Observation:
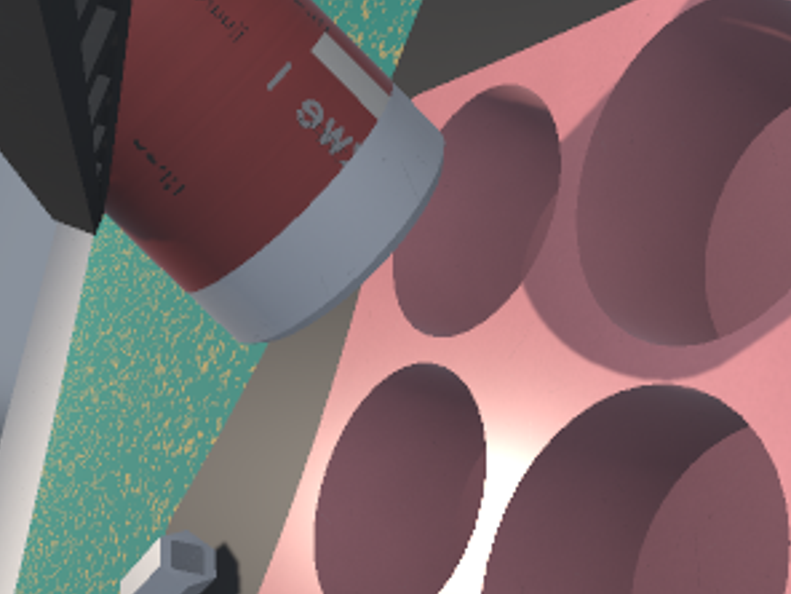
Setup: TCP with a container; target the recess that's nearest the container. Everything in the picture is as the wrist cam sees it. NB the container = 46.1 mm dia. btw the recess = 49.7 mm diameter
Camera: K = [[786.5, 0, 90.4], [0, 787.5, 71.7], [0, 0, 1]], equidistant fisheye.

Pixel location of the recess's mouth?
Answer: (468, 208)
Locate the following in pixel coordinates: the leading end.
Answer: (343, 241)
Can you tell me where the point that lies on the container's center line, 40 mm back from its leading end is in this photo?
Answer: (166, 66)
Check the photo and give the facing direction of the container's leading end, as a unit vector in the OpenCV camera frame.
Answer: [0.71, 0.70, -0.09]
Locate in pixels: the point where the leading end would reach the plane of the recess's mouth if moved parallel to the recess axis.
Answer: (476, 289)
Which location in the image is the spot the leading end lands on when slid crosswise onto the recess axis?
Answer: (344, 157)
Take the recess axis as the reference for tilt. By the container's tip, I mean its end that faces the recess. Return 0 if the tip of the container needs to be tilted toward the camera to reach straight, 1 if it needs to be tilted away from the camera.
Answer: 1
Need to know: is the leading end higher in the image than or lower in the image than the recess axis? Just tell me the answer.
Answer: lower
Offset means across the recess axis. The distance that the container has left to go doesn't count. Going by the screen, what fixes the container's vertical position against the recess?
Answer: Bring it higher
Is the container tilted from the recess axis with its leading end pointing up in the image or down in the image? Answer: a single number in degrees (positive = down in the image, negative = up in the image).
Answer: 22.9
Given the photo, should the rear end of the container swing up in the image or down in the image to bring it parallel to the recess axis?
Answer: down
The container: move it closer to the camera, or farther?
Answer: Farther
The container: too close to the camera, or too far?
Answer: Too close
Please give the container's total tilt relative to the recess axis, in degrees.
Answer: 25.0°
